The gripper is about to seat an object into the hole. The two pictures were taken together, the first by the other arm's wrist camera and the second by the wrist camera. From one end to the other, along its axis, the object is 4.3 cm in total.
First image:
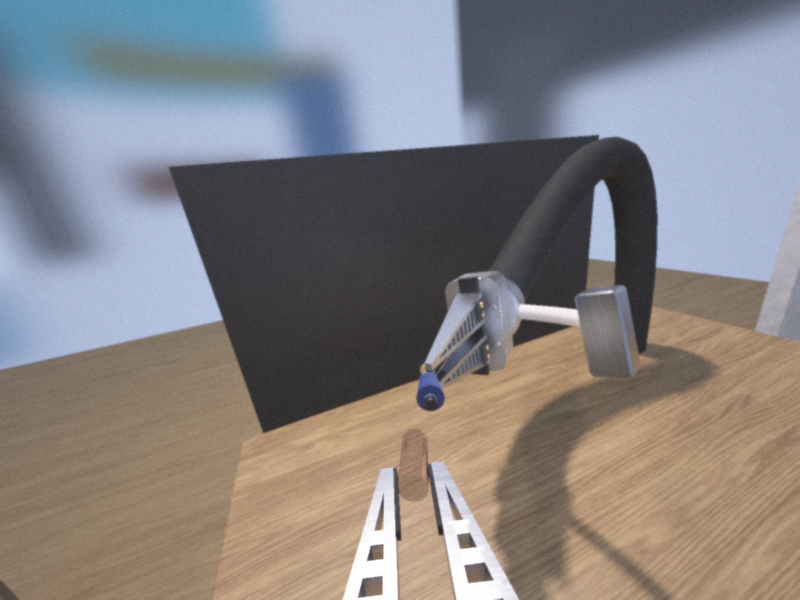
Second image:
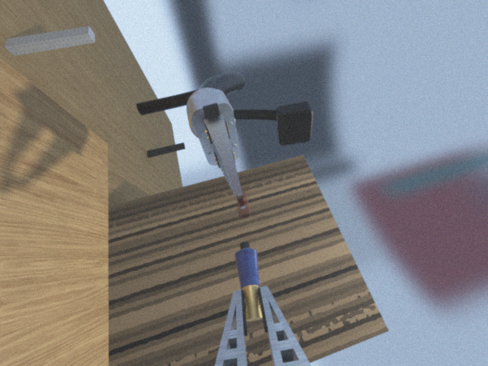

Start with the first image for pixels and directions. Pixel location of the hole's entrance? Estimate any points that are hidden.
[414, 439]
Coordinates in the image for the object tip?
[431, 405]
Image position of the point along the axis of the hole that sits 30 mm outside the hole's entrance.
[416, 400]
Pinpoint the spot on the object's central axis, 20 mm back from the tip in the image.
[429, 386]
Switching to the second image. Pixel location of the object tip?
[244, 243]
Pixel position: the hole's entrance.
[244, 215]
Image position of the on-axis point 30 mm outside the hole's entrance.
[249, 248]
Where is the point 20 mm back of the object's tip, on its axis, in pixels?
[248, 274]
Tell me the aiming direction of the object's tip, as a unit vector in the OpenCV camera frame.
[-0.12, -0.71, 0.70]
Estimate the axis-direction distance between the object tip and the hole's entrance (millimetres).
29.2
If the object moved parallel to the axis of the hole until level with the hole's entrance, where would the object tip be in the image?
[240, 210]
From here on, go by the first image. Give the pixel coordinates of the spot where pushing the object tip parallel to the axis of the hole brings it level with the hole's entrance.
[433, 444]
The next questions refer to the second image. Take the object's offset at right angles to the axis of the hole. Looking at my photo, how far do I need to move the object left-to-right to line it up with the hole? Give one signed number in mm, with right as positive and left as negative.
+3.0 mm
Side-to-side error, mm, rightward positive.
-3.0 mm
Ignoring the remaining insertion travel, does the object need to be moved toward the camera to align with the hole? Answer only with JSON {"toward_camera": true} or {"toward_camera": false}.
{"toward_camera": false}
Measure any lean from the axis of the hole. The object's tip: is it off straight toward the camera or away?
Toward, by 2°.
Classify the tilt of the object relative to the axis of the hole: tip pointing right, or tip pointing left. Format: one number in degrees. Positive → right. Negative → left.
0
